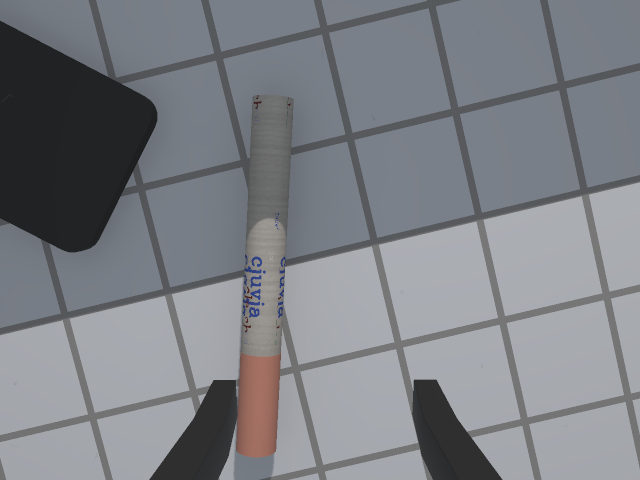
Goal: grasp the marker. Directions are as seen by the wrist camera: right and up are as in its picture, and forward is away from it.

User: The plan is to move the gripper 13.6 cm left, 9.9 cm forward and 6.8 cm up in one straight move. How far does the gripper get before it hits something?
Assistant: About 14.6 cm

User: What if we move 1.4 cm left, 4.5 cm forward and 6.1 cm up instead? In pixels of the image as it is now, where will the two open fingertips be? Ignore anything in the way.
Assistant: (212, 184) and (351, 183)
